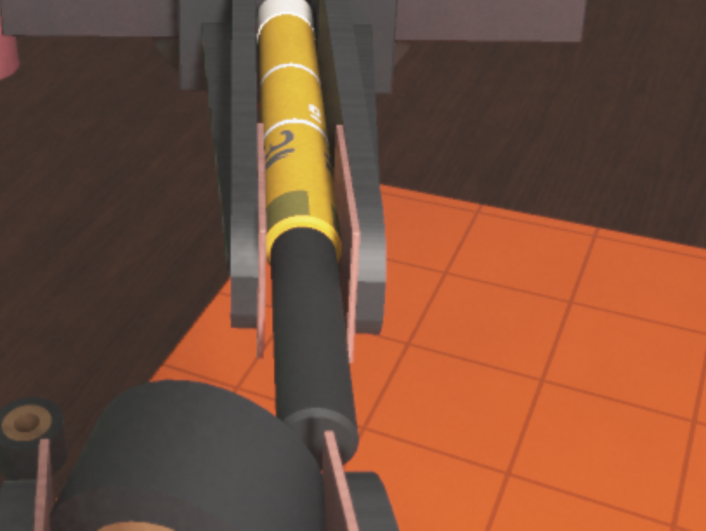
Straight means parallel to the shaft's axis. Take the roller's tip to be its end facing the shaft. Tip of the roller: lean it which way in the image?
Left
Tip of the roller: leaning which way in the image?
Right
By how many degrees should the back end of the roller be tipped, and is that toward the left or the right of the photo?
14°, toward the right.
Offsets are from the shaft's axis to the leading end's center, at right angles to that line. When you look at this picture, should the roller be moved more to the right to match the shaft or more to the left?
right
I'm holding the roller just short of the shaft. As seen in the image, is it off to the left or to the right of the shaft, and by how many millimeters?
To the left, 12.9 mm
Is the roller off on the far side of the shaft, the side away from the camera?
Yes
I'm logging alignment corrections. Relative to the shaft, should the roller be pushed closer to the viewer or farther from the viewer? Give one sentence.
It should be pushed closer to the viewer.
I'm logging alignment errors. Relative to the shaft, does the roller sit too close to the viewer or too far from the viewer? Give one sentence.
It sits too far from the viewer.
